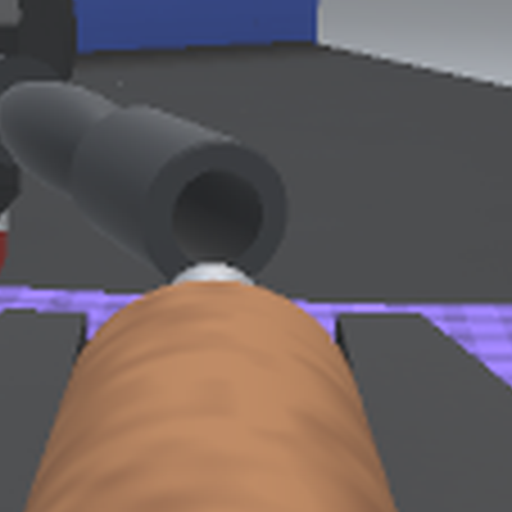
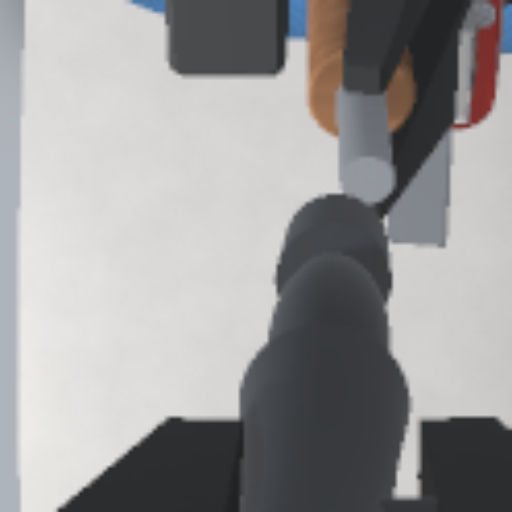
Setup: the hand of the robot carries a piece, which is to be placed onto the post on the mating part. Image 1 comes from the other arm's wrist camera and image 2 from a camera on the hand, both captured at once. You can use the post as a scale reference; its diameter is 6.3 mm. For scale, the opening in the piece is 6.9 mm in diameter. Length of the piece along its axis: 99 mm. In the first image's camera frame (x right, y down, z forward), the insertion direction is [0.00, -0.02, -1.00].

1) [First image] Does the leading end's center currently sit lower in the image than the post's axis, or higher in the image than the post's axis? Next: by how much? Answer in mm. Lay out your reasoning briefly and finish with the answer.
Leading end at [217, 217], post at [212, 314]
Gap along the axis ≈ 12.7 mm
Pushed straight on, it lands at [218, 254]
Its miss has a component of 59.3 px up in the image
Scale that way ≈ 15.83 px/mm
Offset = 59.3 / 15.83 = 3.7 mm
Answer: Higher, 3.7 mm

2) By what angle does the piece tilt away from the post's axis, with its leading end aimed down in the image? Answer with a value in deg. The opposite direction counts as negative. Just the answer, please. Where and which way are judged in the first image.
+2

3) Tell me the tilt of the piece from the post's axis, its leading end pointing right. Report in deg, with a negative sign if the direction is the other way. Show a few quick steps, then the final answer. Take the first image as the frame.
Leading end at [217, 217]
50 mm back along its center line: [29, 117]
If it were straight, that would be at [217, 130]
The difference has a component of 186.0 px left
At about 9.8 px/mm, that's 186.0 / 9.8 = 19.0 mm
Its back end leans asin(19.0 / 50) = 22° that way, so its leading end points right
Answer: +22
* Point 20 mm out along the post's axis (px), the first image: [213, 249]
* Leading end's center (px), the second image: [336, 244]
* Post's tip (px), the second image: [367, 180]
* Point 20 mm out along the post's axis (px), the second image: [374, 281]
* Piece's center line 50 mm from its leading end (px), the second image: [325, 384]
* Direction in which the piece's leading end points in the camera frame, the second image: [0.00, -0.06, 1.00]
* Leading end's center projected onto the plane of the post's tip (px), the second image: [334, 182]

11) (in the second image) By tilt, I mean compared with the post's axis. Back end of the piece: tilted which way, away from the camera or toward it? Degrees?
Toward the camera, 22°
